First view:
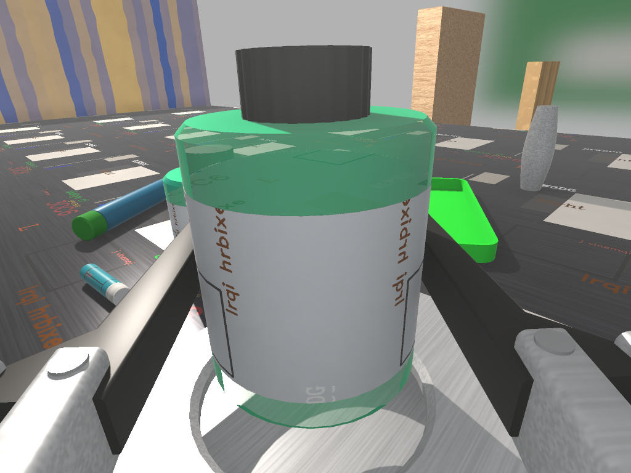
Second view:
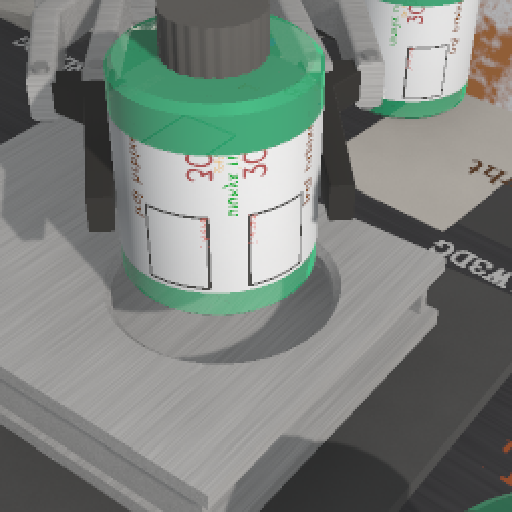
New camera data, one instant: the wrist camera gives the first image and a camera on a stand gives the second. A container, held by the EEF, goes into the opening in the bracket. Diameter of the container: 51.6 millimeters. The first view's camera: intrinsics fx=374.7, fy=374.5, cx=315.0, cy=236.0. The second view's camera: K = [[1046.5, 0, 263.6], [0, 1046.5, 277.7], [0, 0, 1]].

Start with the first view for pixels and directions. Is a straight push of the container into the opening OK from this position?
Yes. It's lined up and straight, so push it straight in.
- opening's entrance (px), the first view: (312, 381)
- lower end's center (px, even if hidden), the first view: (313, 350)
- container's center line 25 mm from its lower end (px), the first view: (310, 268)
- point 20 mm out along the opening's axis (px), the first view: (310, 322)
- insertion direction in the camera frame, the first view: [0.03, 0.91, 0.41]
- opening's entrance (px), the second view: (222, 281)
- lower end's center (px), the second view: (219, 257)
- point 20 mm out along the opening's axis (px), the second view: (220, 222)
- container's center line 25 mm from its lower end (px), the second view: (217, 179)
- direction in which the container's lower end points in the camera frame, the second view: [-0.01, 0.77, 0.63]
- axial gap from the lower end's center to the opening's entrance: 9.7 mm
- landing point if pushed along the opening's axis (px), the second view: (220, 285)
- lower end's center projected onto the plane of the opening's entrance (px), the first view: (314, 377)
